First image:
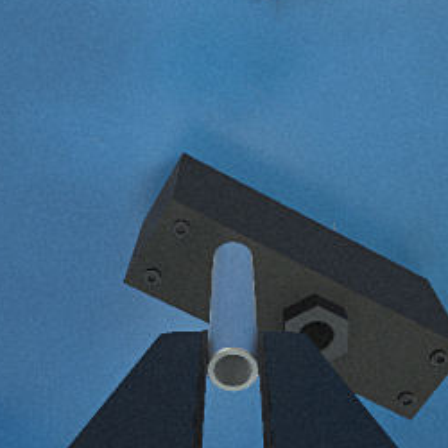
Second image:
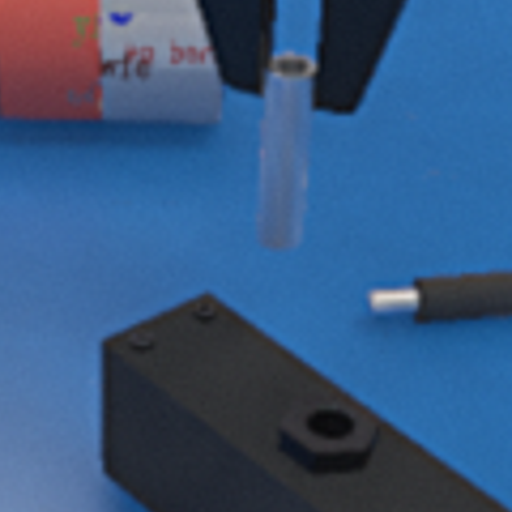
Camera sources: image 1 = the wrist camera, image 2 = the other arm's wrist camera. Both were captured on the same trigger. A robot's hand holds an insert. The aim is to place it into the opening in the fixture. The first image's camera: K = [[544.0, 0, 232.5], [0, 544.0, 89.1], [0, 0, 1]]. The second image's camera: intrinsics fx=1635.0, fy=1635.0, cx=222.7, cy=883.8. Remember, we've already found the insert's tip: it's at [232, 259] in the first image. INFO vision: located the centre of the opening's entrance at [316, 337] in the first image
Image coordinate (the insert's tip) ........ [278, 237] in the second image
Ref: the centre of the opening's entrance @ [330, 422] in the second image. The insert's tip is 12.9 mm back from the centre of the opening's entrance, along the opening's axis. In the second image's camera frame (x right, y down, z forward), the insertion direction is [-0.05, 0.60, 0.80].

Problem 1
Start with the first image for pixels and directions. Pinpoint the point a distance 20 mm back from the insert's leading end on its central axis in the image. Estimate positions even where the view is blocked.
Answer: [232, 324]

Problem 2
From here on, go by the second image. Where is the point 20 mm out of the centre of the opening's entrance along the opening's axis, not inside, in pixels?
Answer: [343, 320]

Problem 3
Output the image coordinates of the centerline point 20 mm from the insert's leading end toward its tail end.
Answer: [287, 128]

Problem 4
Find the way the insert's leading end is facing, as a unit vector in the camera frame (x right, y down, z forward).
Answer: [-0.05, 0.60, 0.80]

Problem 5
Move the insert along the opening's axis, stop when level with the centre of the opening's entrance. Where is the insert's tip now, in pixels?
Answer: [273, 301]

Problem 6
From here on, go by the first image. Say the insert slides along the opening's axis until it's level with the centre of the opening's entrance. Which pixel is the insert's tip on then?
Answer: [232, 228]

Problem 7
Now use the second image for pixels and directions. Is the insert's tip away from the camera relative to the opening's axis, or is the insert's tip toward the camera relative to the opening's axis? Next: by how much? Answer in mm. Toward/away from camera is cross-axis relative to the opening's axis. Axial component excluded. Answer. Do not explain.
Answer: away, 34.1 mm

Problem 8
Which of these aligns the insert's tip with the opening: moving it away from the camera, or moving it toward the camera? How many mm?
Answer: toward, 34.1 mm

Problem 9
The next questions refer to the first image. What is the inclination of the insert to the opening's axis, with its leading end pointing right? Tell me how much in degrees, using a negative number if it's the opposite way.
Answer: 0
